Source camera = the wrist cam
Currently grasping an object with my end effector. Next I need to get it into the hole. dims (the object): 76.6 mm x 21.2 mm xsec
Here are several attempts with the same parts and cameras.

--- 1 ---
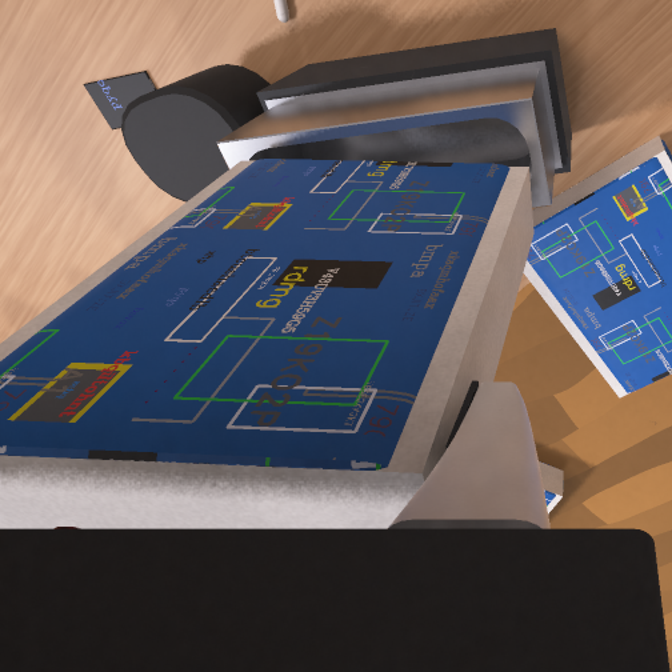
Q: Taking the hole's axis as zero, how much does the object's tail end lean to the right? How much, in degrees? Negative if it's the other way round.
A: -4.3
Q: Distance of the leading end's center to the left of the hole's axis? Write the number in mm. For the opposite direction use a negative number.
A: -1.4
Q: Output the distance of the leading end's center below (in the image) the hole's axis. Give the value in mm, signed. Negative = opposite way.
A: +3.2
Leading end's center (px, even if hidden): [389, 198]
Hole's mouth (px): [389, 175]
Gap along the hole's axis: 8.1 mm

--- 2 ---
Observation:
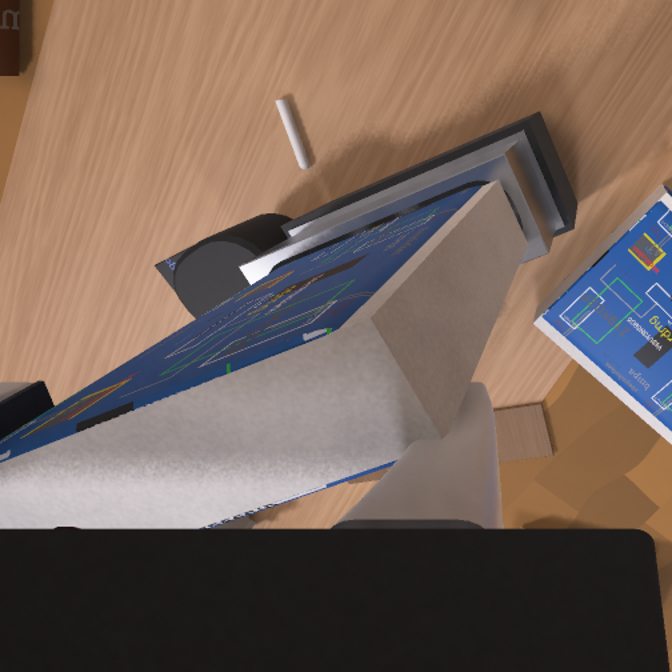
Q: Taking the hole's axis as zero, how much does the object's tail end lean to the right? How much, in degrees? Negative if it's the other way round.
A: -0.4
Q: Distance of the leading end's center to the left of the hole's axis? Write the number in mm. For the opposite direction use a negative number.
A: -0.4
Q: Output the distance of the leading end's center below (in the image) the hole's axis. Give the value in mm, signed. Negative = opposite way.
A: -0.1
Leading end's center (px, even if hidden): [391, 261]
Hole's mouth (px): [392, 260]
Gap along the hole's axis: 1.9 mm

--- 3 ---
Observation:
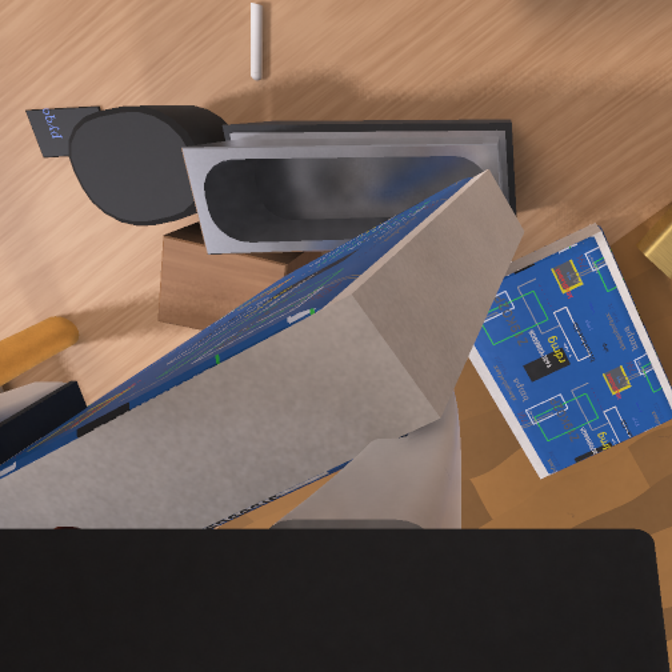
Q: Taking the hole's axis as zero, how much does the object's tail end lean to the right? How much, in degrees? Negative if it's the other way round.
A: -7.8
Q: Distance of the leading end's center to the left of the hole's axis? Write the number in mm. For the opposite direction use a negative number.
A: -10.8
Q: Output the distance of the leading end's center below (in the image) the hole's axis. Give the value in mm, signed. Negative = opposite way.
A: +16.3
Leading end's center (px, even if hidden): [391, 262]
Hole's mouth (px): [352, 199]
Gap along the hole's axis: 11.0 mm
